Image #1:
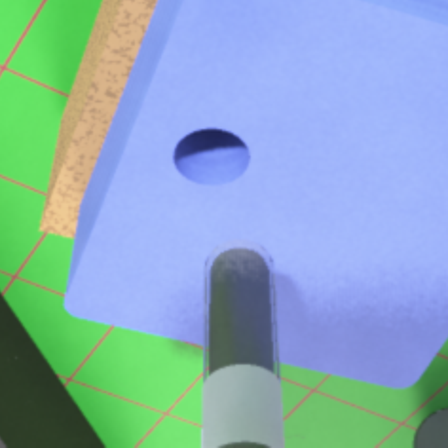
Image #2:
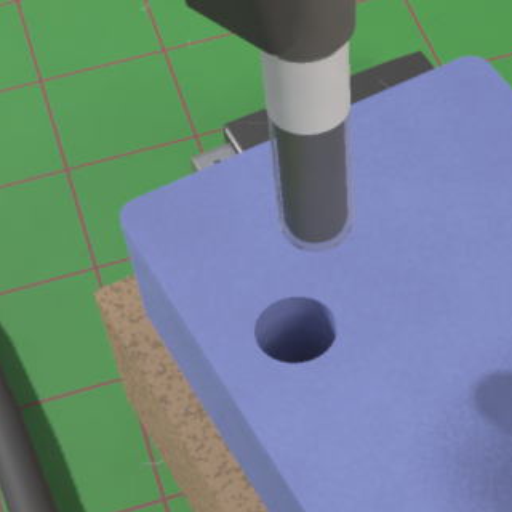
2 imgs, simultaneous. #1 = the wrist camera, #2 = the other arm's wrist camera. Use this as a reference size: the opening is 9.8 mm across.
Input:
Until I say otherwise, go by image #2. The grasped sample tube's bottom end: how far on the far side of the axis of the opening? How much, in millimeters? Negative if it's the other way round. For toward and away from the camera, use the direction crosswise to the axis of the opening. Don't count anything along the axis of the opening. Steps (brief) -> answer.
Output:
Image #2: tip at (316, 226), opening at (295, 329)
Image #1: tip at (239, 261), opening at (211, 157)
Let g be the gap along the axis, d the offset away from image #2's camera, and s the offset to the right in image #2
s ≈ 3.5 mm
In image #2 it looks 10.8 mm out along the axis: 0.61 g + 0.8 d - 0.01 s = 10.8
In image #1 it looks 11.8 mm out along the axis: 0.68 g - 0.55 d + 0.49 s = 11.8
Solving: g = 15.9 mm, d = 1.4 mm
Answer: +1.4
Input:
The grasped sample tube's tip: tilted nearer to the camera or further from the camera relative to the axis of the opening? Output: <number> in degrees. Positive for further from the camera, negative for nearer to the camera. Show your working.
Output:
If it were straight, the grasped sample tube would be seen about 42° from end-on
It's seen about 42° from end-on
Its rear end leans 42 - 42 = 0°
Answer: 0
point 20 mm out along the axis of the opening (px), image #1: (208, 279)
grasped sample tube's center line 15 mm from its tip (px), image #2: (309, 122)
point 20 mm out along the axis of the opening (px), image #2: (282, 213)
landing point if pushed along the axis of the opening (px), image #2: (324, 317)
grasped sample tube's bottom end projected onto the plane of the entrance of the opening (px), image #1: (238, 165)
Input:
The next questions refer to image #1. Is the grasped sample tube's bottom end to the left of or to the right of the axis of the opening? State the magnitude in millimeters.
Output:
right, 3.5 mm
